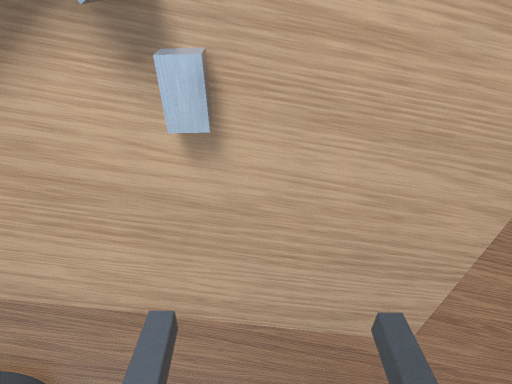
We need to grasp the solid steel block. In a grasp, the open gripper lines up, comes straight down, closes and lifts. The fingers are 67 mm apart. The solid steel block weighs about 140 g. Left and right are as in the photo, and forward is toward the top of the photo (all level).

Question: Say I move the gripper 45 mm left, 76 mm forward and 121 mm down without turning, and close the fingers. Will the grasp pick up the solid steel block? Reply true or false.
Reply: false

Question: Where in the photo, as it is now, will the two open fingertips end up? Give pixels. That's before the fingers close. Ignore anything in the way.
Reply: (113, 20) and (243, 24)

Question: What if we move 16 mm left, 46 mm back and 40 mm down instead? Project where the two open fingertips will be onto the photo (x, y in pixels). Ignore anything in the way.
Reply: (173, 303) and (301, 304)

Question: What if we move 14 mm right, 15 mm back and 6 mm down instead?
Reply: (221, 329) and (396, 331)

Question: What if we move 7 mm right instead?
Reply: (196, 320) and (392, 321)

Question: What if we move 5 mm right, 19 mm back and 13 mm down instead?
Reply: (201, 318) and (365, 319)
